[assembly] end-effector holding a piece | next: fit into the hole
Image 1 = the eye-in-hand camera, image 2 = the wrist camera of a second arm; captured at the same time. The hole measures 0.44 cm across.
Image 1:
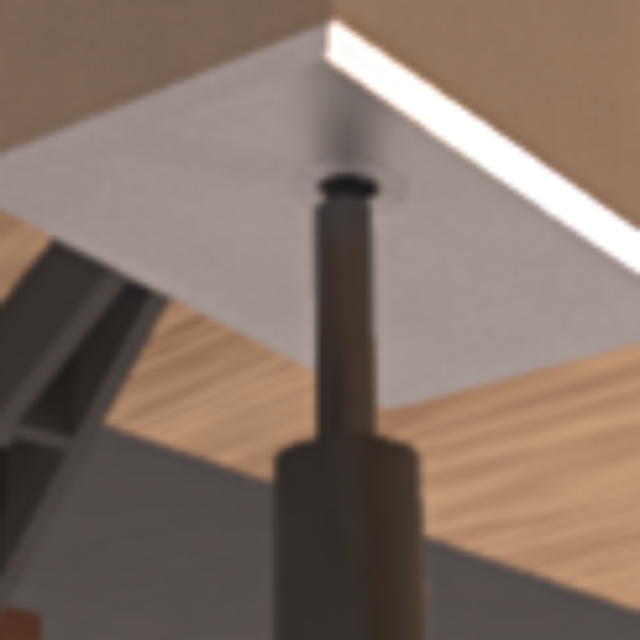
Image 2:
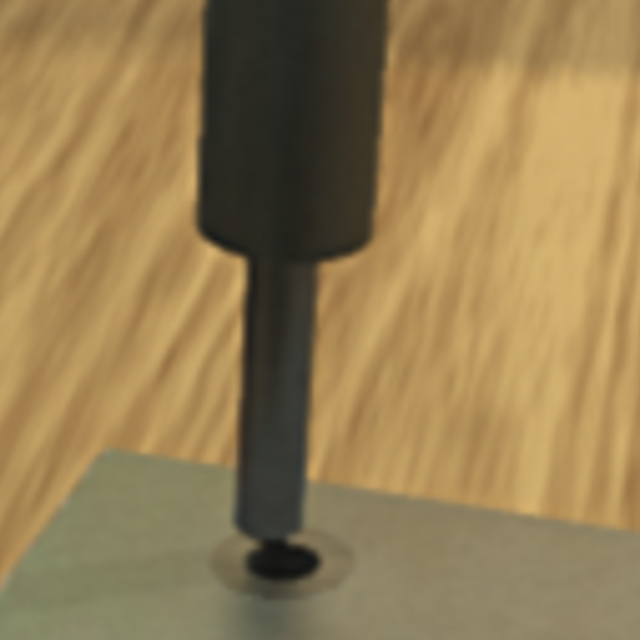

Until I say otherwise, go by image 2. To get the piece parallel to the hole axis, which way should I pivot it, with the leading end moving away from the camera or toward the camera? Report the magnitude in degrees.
Away, 1°

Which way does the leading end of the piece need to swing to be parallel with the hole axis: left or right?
Right

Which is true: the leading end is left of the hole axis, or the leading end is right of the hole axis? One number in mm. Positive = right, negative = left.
-0.8

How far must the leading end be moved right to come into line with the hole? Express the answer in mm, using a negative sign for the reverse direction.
+0.8
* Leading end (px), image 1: (342, 202)
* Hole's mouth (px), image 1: (348, 188)
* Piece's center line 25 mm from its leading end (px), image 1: (349, 567)
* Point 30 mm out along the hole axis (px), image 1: (331, 623)
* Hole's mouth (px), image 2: (282, 562)
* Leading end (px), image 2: (267, 531)
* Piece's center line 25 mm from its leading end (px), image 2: (292, 97)
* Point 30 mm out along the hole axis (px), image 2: (283, 41)
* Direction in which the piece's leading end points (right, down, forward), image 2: [-0.06, 0.82, 0.57]
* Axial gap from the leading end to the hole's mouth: 1.6 mm
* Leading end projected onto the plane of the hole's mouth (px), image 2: (267, 557)
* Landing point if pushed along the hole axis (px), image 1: (343, 181)
